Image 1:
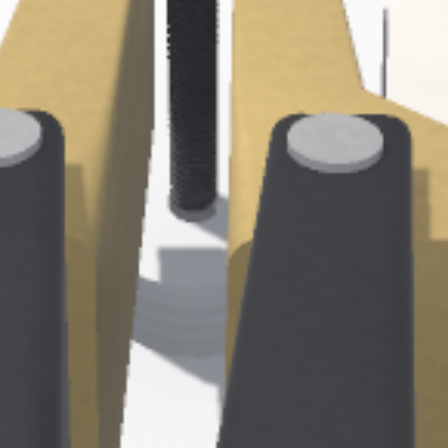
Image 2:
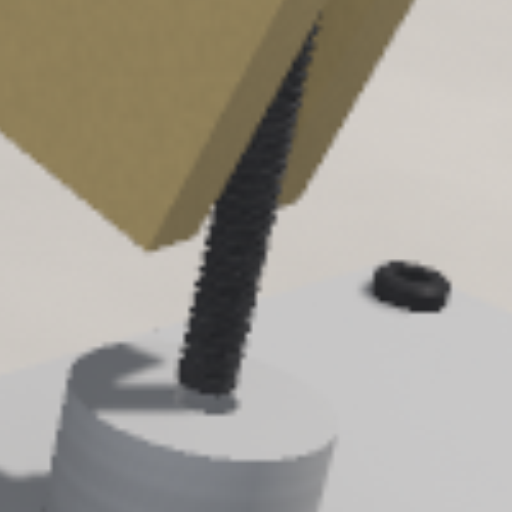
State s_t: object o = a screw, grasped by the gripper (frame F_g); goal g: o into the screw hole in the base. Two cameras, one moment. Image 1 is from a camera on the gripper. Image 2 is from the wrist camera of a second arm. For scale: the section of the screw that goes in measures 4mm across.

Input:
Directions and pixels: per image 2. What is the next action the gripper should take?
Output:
It's lined up and straight, so guide it straight in.
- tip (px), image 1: (194, 194)
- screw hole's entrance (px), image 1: (194, 201)
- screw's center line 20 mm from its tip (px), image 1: (192, 24)
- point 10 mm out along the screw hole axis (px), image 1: (193, 121)
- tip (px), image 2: (205, 383)
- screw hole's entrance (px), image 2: (203, 398)
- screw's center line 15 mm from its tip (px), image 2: (257, 152)
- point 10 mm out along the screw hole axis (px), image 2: (237, 248)
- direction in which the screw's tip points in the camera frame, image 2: [-0.15, 0.83, 0.53]
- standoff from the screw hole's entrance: 1.0 mm
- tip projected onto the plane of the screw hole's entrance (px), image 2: (202, 398)
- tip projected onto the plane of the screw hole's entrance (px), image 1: (194, 202)
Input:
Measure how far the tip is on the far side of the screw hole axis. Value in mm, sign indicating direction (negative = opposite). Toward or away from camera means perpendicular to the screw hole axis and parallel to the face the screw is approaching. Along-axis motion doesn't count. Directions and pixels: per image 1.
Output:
-0.1
